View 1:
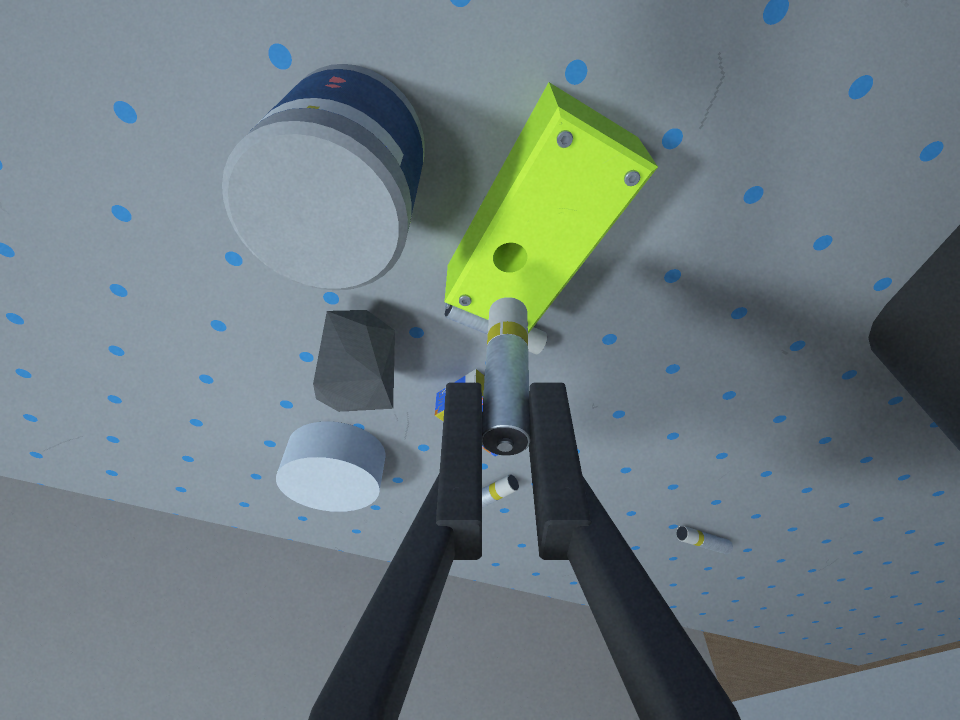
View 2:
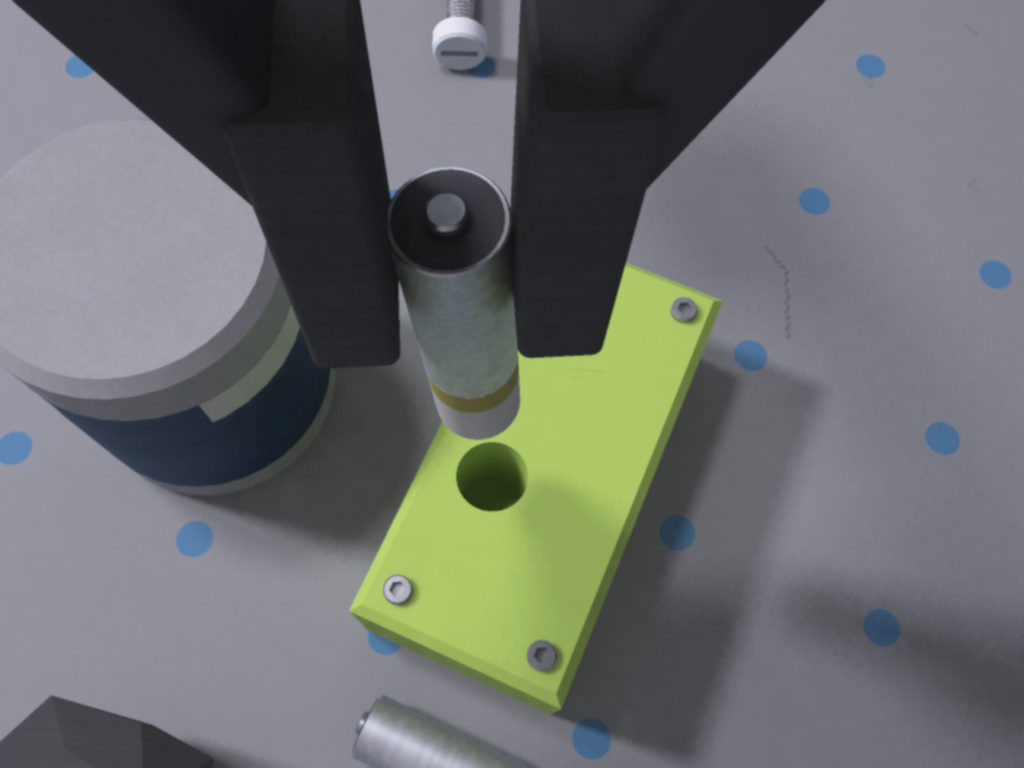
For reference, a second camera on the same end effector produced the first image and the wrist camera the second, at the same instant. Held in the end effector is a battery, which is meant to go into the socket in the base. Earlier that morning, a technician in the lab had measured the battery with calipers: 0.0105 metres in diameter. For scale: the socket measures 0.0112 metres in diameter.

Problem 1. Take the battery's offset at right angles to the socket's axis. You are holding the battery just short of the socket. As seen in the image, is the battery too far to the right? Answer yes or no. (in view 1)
No
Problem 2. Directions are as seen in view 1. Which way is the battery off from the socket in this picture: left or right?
left
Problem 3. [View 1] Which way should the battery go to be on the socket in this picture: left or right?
right
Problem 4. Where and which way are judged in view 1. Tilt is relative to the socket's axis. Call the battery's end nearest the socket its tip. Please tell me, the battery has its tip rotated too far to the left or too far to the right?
Too far to the right.
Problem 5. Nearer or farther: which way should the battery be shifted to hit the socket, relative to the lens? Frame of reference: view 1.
Farther
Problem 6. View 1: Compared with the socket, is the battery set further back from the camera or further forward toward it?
Further forward
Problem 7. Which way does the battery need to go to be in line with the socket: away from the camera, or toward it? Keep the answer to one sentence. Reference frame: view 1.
It needs to go away from the camera.
